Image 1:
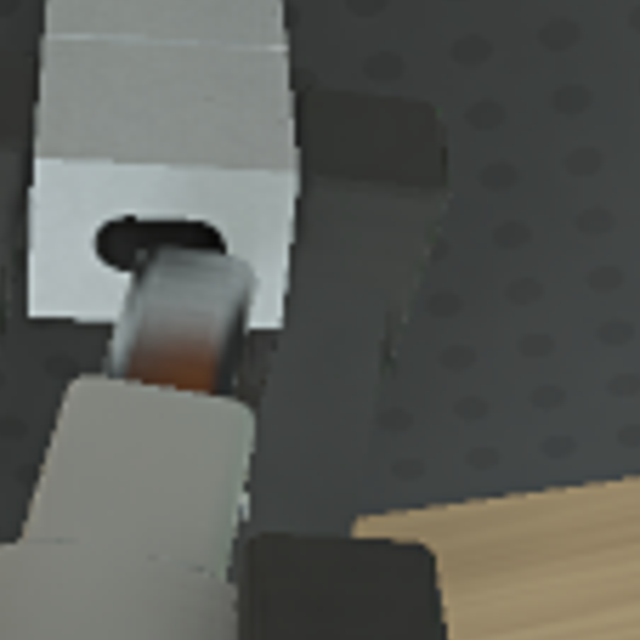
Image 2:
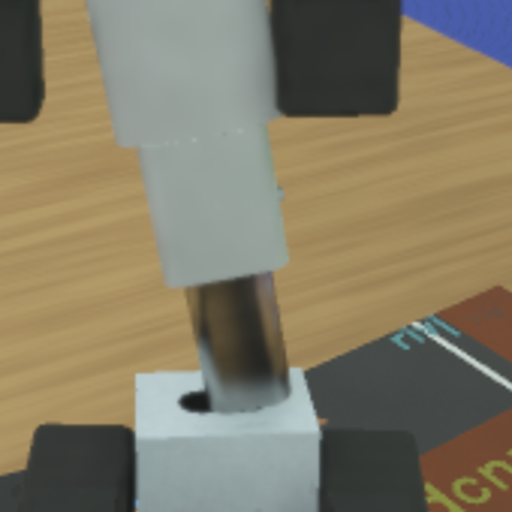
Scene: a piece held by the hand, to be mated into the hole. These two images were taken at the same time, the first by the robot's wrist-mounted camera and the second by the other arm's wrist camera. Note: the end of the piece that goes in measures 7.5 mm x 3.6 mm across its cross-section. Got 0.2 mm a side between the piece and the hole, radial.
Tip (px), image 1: (196, 272)
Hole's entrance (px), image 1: (159, 246)
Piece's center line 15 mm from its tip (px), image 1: (152, 442)
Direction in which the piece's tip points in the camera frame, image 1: [0.21, -0.53, 0.82]
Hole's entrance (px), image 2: (223, 401)
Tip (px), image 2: (250, 399)
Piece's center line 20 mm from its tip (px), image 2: (211, 189)
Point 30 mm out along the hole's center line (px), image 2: (223, 67)
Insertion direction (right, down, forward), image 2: [0.00, 0.94, 0.33]
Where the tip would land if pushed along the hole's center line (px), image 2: (250, 406)
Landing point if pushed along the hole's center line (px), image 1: (196, 264)

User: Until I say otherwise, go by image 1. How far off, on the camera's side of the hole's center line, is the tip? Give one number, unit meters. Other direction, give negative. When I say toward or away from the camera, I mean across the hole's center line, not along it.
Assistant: -0.0014

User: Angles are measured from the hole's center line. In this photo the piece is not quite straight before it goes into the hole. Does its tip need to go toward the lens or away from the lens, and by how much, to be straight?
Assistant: Away from the lens, 2°

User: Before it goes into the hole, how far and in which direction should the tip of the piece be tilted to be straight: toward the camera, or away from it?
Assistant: 2° away from the camera

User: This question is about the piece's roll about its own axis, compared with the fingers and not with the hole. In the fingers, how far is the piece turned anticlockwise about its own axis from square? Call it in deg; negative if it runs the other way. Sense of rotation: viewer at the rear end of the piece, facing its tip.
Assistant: 0

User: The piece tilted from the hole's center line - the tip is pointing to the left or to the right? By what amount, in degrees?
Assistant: 10° right

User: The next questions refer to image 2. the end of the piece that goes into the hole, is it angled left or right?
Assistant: right

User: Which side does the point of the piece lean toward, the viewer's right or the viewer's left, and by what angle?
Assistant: The viewer's right, 10°

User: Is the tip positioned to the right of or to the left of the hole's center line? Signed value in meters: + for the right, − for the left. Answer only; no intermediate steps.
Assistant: +0.0024

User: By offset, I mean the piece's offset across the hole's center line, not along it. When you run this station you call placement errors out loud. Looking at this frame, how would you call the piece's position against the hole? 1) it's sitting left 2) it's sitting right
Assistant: 2
